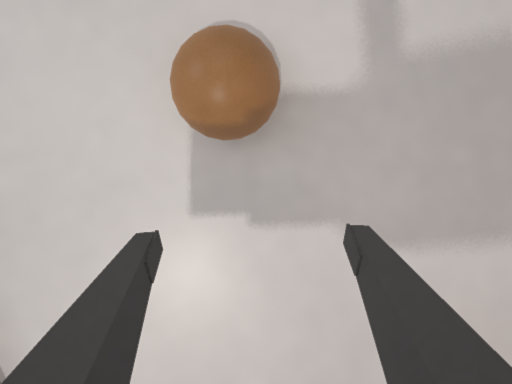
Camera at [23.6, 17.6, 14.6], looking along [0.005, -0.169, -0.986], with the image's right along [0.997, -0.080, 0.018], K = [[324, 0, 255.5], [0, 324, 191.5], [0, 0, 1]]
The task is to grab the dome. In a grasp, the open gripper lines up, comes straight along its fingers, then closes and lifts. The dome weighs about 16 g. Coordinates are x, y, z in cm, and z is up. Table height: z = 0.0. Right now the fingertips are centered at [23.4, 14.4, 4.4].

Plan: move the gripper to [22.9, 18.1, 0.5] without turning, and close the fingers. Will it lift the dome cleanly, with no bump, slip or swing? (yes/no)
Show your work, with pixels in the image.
Open fingertips: [162, 128] and [303, 124]
Their height above the table: 0.5 cm
Way in: clear.
The fingers overlap it by 0.9 cm from their tips.
They only catch its edge, so the first finger pushes it aside.
Answer: no
